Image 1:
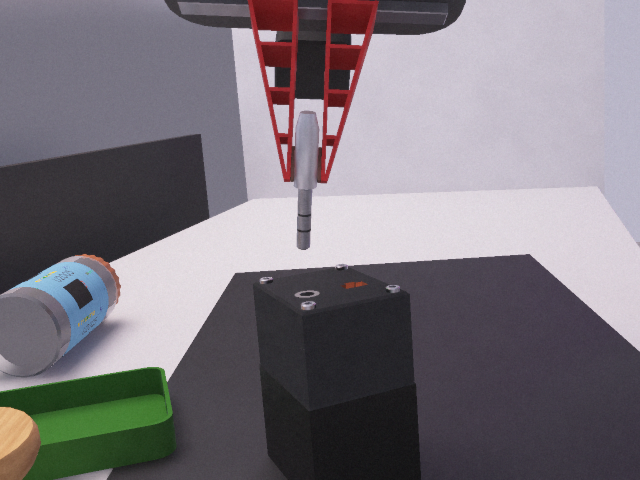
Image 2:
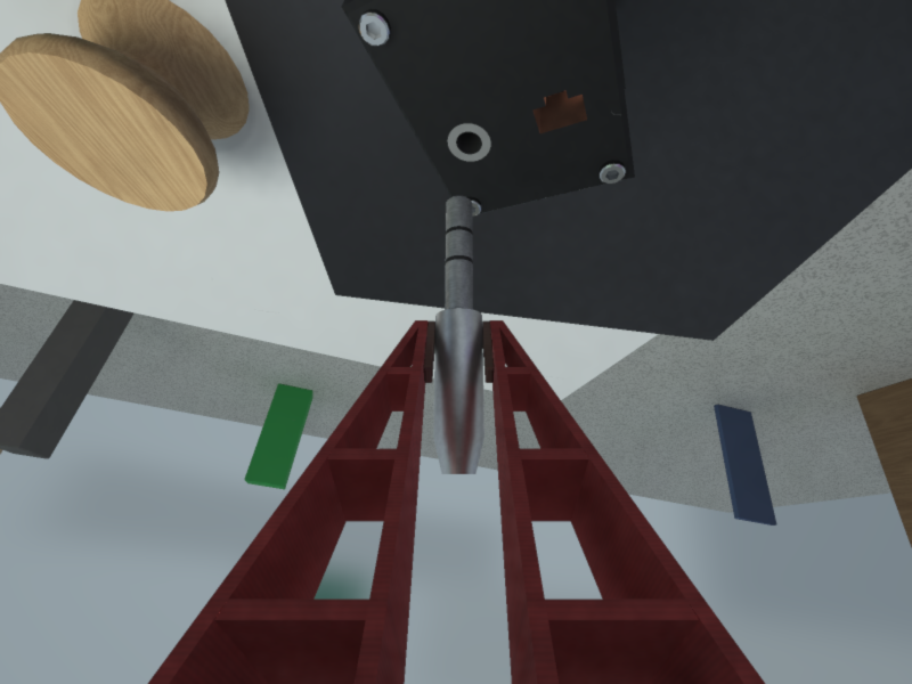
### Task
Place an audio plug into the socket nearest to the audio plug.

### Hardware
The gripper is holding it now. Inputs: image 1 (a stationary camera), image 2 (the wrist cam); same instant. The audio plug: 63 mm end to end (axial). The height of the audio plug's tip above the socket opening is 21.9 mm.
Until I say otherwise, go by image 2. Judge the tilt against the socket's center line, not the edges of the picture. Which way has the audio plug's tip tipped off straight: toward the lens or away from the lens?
Toward the lens, by 11°.
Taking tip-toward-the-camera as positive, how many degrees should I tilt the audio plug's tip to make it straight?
-11 degrees
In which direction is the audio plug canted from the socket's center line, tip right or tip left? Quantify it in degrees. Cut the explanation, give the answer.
Left, 8°
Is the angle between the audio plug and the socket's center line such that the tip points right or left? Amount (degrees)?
Left, 8°
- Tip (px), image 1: [303, 248]
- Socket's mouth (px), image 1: [307, 294]
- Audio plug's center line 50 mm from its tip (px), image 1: [306, 142]
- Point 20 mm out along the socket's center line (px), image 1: [303, 252]
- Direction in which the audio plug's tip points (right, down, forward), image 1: [-0.04, 0.93, 0.38]
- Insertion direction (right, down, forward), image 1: [0.08, 0.98, 0.19]
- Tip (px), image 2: [459, 200]
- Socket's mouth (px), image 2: [469, 143]
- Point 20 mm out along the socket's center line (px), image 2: [460, 195]
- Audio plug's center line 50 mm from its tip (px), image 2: [458, 407]
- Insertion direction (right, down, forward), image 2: [0.12, -0.86, 0.50]
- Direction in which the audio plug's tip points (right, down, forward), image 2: [0.00, -0.95, 0.32]
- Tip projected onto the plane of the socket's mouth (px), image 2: [468, 142]
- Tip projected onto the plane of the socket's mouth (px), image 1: [306, 294]
